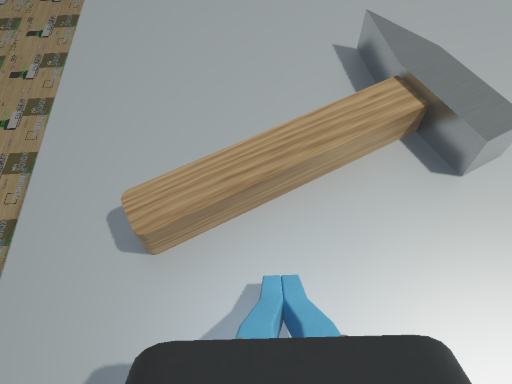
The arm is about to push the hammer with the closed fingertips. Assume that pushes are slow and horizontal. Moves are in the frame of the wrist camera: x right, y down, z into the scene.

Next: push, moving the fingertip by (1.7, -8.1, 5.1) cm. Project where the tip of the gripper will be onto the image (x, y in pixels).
(303, 133)

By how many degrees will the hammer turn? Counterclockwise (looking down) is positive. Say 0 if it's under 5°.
-20

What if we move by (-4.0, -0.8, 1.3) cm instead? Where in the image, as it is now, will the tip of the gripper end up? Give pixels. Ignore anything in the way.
(201, 265)
